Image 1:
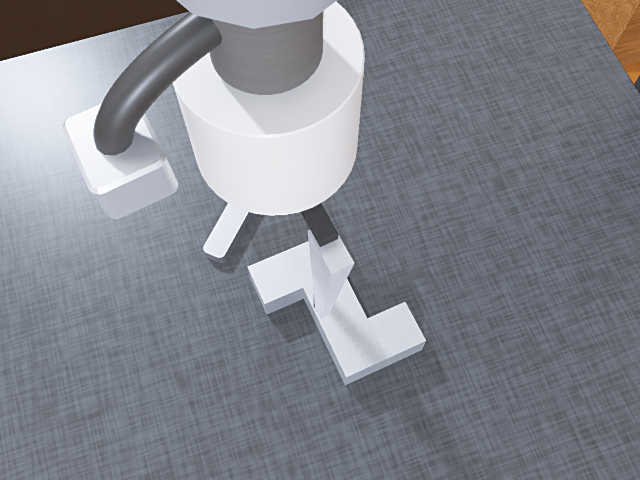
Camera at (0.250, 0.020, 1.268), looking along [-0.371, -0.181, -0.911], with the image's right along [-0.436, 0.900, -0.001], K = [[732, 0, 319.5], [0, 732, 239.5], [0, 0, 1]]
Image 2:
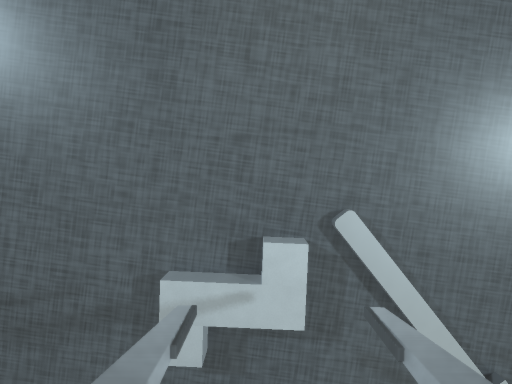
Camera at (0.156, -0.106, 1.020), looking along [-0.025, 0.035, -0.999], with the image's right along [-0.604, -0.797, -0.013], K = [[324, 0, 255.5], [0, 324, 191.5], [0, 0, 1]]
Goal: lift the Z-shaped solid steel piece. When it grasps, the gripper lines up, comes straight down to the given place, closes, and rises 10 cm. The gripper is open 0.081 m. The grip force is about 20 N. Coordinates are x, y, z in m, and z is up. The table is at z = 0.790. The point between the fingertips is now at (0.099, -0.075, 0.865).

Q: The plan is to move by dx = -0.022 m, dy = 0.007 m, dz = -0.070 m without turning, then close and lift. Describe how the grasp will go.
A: A finger hits the Z-shaped solid steel piece on the way in.

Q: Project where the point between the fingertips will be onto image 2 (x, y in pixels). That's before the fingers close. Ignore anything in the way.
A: (284, 301)

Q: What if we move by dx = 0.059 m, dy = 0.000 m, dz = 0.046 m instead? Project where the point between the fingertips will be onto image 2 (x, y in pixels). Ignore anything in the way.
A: (184, 229)

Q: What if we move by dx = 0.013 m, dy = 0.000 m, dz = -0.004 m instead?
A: (264, 287)

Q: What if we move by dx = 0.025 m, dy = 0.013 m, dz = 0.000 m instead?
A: (227, 286)

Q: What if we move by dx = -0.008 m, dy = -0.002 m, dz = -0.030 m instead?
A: (287, 298)

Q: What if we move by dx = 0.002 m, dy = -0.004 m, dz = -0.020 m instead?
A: (281, 289)

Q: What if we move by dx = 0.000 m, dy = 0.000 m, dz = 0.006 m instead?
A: (280, 316)

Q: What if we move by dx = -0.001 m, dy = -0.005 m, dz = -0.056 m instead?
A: (281, 272)

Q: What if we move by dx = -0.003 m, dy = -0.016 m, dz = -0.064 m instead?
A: (295, 262)
